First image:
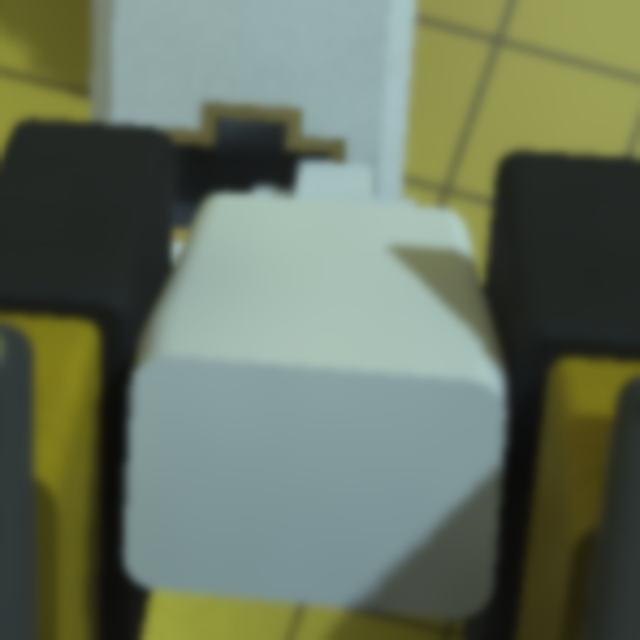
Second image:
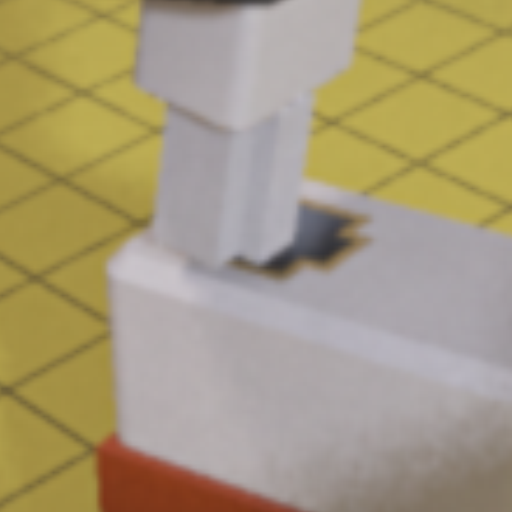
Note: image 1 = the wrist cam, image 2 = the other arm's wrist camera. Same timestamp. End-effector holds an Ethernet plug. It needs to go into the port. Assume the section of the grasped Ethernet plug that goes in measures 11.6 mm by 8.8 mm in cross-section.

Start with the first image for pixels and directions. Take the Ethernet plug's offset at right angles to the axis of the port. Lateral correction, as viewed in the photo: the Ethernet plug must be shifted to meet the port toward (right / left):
Left
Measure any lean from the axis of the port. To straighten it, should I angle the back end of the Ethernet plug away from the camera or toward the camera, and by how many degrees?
Away from the camera, 10 degrees
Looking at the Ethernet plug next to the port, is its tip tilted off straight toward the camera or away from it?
Its tip is tilted off away from the camera.
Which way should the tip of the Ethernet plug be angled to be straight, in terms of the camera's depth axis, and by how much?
Toward the camera, 10°
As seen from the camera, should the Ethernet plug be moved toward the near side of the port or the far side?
near
